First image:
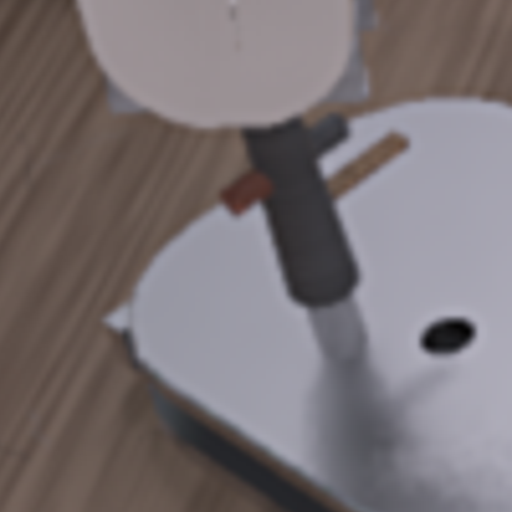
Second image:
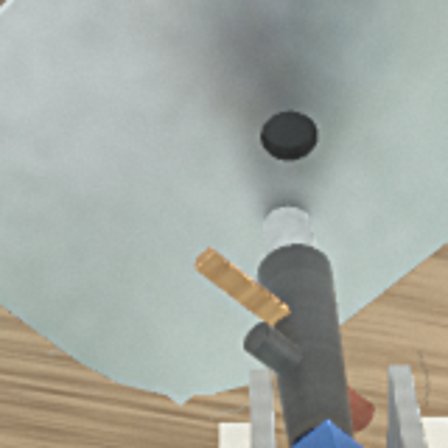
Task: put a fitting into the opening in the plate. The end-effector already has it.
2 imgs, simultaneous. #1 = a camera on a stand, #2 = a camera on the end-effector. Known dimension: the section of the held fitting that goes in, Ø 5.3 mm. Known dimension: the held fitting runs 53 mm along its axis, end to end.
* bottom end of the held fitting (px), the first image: (343, 343)
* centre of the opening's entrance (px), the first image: (447, 336)
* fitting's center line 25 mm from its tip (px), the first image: (285, 167)
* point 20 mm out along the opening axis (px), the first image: (407, 190)
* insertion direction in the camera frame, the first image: [0.09, 0.78, 0.62]
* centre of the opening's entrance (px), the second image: (289, 136)
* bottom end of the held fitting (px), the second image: (286, 225)
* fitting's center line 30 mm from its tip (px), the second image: (316, 412)
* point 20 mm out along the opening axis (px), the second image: (298, 246)
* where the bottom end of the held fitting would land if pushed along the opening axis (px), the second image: (286, 222)
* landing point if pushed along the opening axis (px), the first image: (345, 347)
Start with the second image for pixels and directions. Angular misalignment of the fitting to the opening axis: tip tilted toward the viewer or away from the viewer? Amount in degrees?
0°
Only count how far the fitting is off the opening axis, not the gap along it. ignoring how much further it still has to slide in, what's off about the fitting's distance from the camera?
it's too far
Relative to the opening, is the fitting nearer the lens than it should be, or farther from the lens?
Farther
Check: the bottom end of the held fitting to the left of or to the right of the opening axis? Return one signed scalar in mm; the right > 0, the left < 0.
-1.0
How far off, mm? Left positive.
1.0 mm
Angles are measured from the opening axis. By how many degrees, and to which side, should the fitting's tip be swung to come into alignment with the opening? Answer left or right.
3 degrees, right
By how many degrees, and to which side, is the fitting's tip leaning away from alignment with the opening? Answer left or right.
3 degrees, left
